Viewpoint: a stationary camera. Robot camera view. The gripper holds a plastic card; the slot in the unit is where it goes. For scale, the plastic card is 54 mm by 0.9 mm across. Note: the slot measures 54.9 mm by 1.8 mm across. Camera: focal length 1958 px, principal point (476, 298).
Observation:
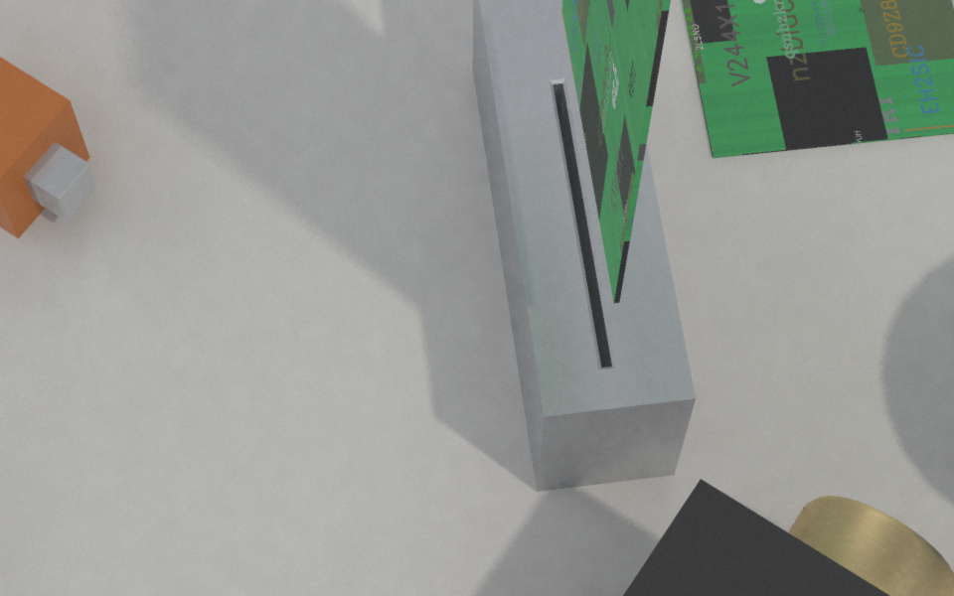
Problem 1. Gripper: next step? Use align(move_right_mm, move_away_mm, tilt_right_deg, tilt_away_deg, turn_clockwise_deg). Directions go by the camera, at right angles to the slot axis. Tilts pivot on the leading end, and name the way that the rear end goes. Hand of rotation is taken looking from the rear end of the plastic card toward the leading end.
align(0.0, 0.0, 0, 0, 0)
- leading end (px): (589, 152)
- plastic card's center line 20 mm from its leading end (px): (597, 86)
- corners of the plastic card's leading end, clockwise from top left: (563, 18), (568, 17), (618, 295), (612, 295)
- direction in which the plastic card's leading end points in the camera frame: [-0.01, 0.43, 0.90]
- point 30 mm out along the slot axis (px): (592, 129)
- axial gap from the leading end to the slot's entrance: 23.0 mm
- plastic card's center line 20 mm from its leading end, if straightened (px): (597, 86)
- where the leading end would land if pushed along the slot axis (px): (581, 218)
